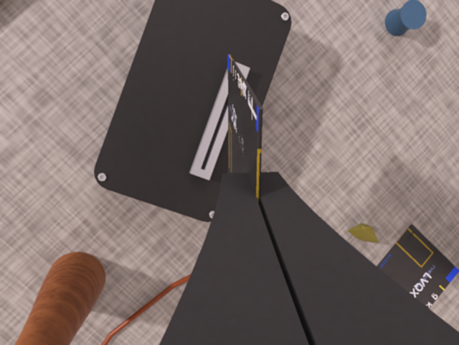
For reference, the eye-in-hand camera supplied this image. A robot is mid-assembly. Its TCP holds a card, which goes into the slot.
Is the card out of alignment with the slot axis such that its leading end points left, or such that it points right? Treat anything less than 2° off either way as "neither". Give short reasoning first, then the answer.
Leading end at [229, 120]
50 mm back along its center line: [241, 165]
If it were straight, that would be at [260, 111]
The difference has a component of 16.4 px left
At about 3.21 px/mm, that's 16.4 / 3.21 = 5.1 mm
Its rear end leans asin(5.1 / 50) = 6° that way, so its leading end points right
Final answer: Right

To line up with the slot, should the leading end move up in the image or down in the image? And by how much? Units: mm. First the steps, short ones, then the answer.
Leading end at [229, 120], slot at [220, 120]
Gap along the axis ≈ 49.2 mm
Pushed straight in, it lands at [211, 125]
Its miss has a component of 4.9 px down in the image
Scale that way ≈ 1.9 px/mm
Offset = 4.9 / 1.9 = 2.6 mm
Final answer: Up, 2.6 mm

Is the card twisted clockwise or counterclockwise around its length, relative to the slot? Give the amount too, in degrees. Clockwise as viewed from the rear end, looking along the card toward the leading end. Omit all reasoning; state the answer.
Counterclockwise, 23°

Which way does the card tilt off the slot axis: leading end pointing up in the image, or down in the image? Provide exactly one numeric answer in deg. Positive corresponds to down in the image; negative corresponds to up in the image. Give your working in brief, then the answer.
Leading end at [229, 120]
50 mm back along its center line: [241, 165]
If it were straight, that would be at [260, 111]
The difference has a component of 53.5 px down in the image
At about 3.32 px/mm, that's 53.5 / 3.32 = 16.1 mm
Its rear end leans asin(16.1 / 50) = 19° that way, so its leading end points up in the image
Final answer: -19

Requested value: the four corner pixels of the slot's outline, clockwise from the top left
[236, 70], [240, 72], [204, 170], [200, 168]

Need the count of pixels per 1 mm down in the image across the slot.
1.9

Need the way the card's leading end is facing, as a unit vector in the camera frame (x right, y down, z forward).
[-0.08, -0.39, 0.92]

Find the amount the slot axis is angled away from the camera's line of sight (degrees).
10°

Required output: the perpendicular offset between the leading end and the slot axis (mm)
5.4 mm
